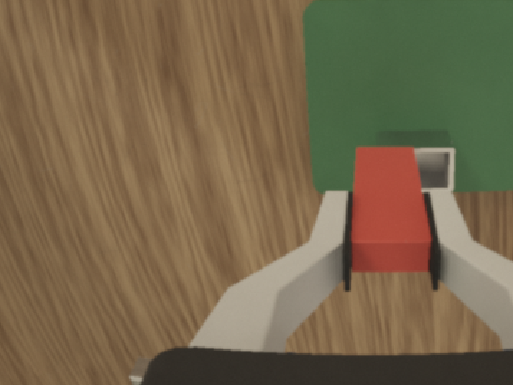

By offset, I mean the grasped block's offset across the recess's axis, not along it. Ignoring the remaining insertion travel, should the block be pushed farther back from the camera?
Yes.
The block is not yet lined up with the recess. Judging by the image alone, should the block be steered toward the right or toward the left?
Toward the right
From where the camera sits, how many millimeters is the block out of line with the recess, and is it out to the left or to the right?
10.0 mm, to the left
